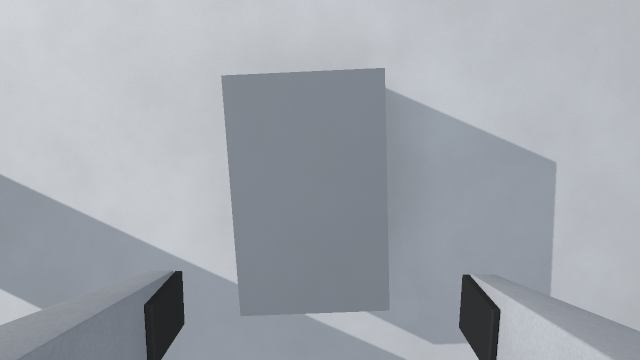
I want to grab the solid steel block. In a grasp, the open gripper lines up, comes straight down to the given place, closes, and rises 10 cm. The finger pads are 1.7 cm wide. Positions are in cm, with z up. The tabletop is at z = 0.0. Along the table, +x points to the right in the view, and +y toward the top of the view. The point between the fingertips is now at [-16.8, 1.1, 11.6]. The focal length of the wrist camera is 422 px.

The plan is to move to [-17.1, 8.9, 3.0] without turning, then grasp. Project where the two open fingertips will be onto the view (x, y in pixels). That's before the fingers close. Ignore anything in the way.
[228, 64] and [405, 65]

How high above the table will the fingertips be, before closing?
3.0 cm

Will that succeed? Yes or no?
No

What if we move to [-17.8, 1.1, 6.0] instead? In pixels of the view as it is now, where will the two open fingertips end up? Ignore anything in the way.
[203, 240] and [395, 243]

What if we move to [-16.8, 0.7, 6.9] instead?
[221, 257] and [424, 260]
